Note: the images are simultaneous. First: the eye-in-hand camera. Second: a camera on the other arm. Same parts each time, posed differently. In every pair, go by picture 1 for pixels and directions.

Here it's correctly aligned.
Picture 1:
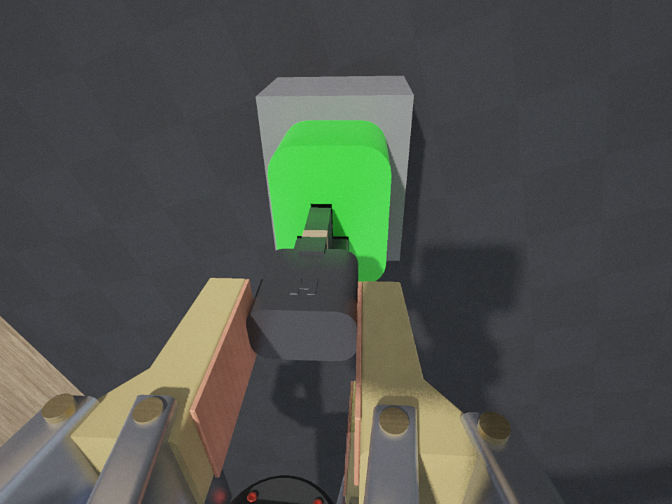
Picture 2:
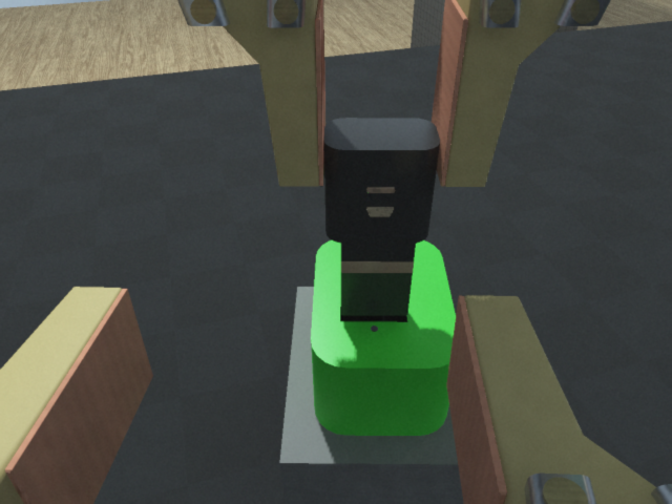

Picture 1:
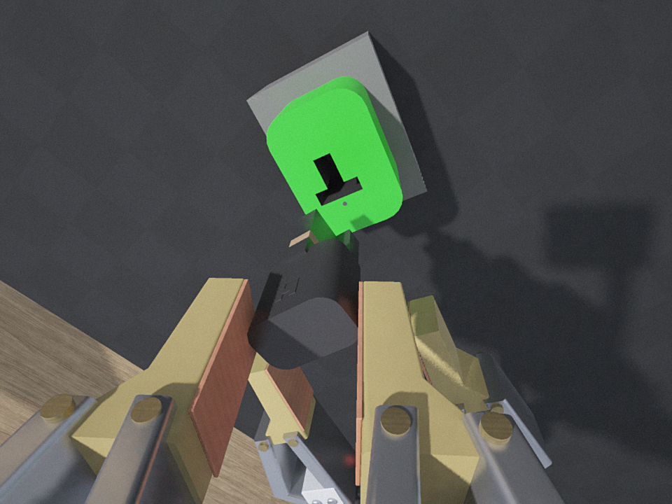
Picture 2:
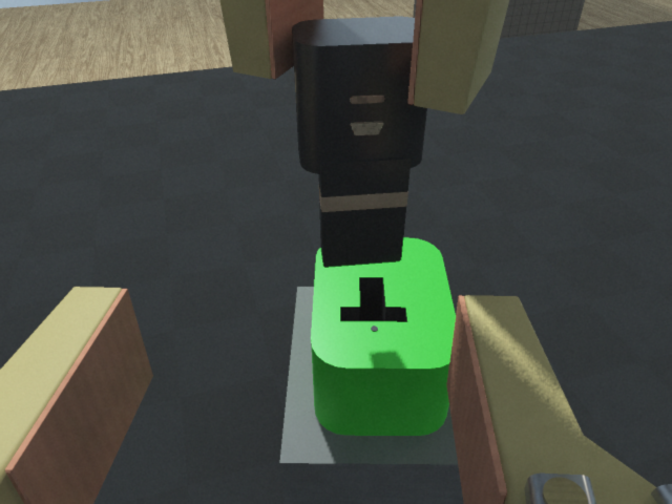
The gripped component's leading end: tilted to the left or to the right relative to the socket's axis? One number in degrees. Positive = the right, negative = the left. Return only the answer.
0
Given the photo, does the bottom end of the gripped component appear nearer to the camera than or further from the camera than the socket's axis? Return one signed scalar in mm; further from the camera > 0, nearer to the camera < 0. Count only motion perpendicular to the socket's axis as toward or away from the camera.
10.1
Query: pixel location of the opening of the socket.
(331, 177)
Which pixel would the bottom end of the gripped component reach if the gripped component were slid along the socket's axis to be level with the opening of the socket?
(329, 200)
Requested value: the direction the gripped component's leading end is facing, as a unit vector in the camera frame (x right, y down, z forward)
[0.07, -0.53, 0.85]

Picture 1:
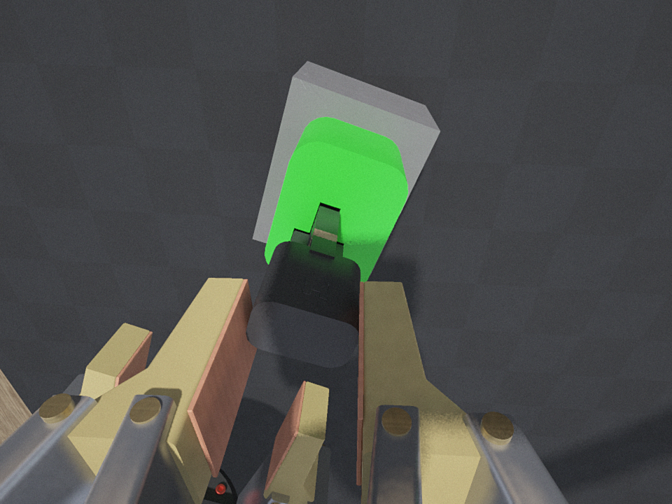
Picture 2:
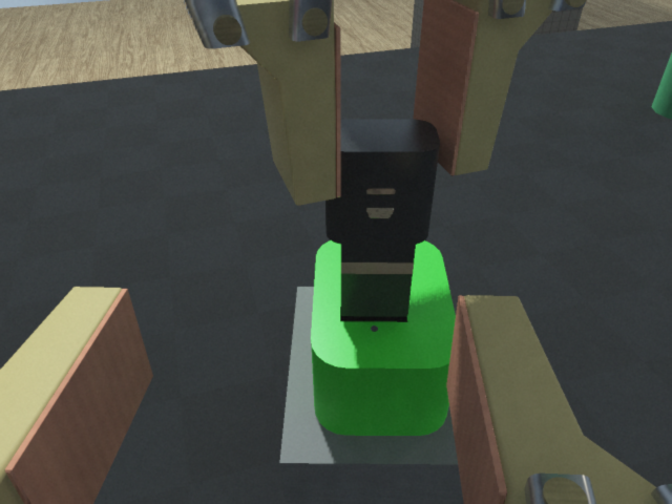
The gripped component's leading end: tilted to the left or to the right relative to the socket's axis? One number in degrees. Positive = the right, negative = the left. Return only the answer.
0
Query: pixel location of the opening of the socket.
(322, 228)
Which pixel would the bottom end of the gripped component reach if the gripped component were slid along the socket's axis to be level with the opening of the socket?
(322, 228)
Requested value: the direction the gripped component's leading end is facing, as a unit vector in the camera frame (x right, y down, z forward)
[0.06, -0.55, 0.83]

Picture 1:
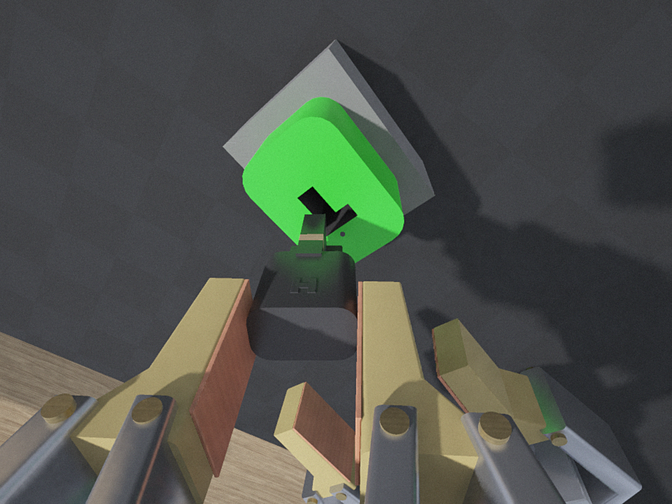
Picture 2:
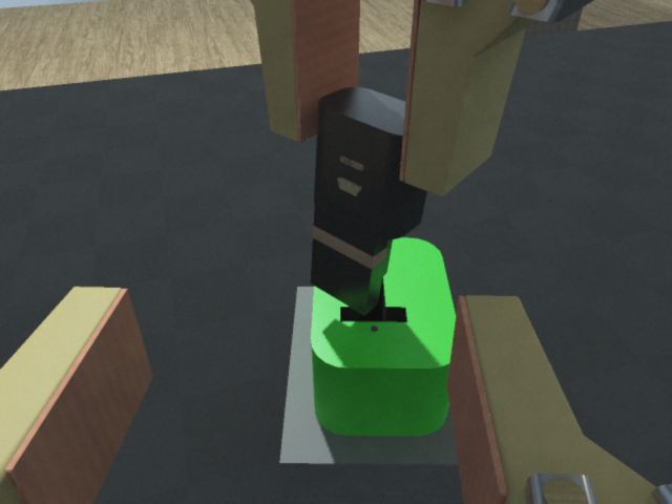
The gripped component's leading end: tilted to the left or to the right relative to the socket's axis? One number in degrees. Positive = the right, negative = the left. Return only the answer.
-2
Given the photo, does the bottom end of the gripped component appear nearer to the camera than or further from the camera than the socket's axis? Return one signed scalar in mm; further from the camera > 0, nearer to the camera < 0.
6.1
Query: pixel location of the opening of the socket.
(321, 210)
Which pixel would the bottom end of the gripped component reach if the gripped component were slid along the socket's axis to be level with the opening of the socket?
(318, 224)
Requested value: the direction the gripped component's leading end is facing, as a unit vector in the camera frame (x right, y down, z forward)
[0.02, -0.50, 0.87]

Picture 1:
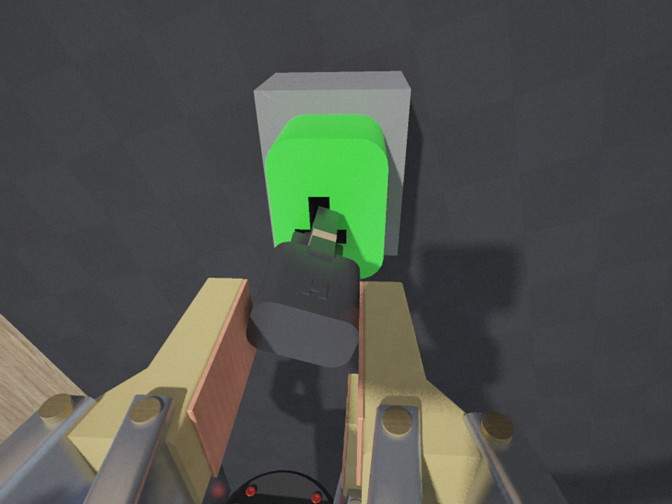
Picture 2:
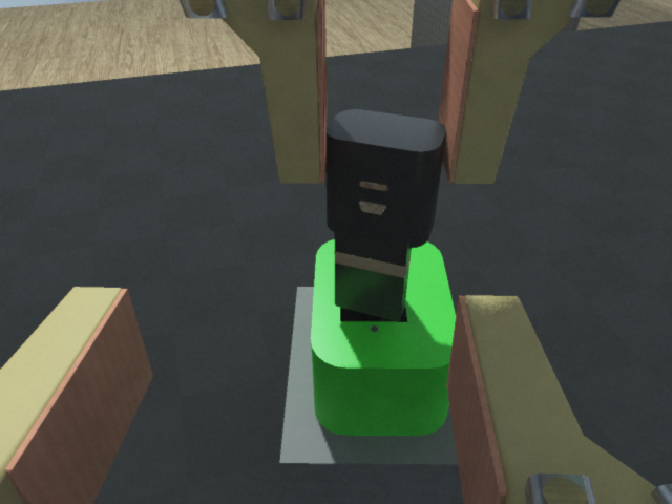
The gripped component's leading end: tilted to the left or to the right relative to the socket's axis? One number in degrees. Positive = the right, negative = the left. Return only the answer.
0
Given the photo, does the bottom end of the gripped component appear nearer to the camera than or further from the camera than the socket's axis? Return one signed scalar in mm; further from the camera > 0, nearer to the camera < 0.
1.5
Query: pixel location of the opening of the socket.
(319, 220)
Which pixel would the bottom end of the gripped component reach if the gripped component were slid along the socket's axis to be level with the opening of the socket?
(322, 225)
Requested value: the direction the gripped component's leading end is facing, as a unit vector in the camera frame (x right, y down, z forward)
[0.06, -0.55, 0.83]
